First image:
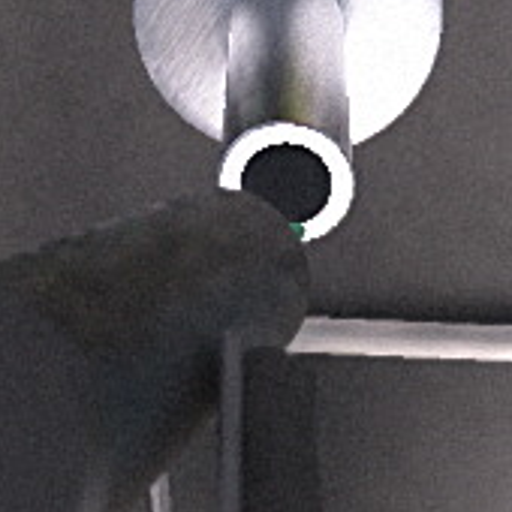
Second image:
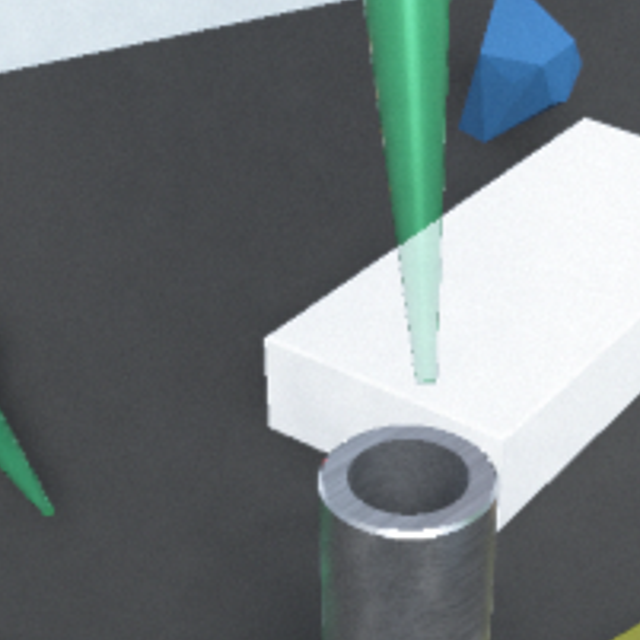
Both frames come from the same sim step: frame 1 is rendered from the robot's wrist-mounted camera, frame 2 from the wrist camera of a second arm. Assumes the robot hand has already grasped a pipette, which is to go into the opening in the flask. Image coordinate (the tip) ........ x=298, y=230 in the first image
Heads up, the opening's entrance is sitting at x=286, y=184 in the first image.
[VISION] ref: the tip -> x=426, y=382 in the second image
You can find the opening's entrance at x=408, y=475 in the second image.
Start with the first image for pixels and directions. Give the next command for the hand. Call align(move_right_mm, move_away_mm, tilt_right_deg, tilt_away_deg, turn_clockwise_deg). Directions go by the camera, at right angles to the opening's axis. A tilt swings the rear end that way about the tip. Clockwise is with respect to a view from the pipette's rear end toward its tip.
align(-1.4, 0.0, 9, 25, 0)
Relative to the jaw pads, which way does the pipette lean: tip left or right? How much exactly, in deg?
right, 12 deg
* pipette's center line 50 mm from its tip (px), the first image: x=210, y=287
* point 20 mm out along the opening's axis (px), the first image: x=285, y=276
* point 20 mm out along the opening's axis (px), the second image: x=411, y=287
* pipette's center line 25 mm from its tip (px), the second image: x=410, y=83
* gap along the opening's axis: 10.6 mm
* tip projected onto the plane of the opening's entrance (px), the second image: x=424, y=477
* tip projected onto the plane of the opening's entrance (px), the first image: x=298, y=184
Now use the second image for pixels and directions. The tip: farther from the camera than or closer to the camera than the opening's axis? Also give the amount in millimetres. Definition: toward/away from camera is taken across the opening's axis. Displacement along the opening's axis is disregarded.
closer, 0.2 mm
